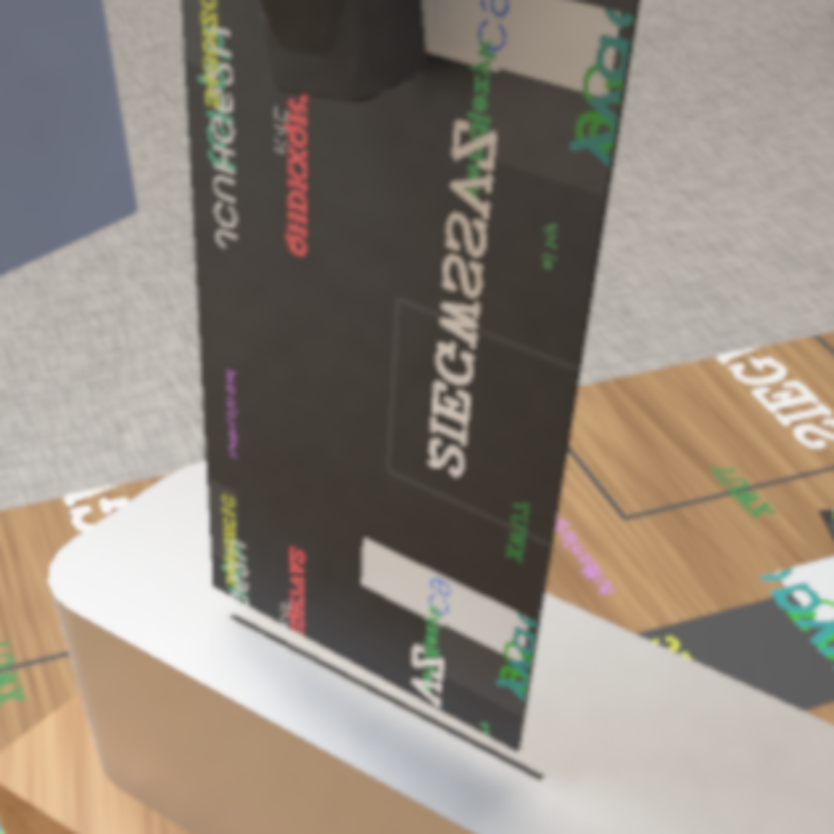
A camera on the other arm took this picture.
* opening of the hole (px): (377, 692)
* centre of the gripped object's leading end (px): (357, 664)
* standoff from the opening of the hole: 3.5 mm
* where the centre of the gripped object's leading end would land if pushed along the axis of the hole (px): (358, 683)
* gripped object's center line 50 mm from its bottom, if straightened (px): (338, 309)
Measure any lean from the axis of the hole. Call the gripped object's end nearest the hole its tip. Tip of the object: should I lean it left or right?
Right.
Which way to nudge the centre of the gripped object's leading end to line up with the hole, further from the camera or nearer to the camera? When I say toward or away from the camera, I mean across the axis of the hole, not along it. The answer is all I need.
nearer
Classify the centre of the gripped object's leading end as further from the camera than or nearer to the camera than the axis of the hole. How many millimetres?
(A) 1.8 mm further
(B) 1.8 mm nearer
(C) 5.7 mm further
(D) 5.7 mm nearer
A
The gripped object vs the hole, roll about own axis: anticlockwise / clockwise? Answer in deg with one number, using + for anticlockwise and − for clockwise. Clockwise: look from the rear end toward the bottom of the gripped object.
-1.5
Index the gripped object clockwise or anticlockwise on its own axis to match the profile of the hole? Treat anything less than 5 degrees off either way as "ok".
ok
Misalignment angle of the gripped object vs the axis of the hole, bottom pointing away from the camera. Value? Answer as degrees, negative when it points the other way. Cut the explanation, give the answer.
-5.5
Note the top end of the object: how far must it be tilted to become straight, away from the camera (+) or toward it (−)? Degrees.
-5.5°
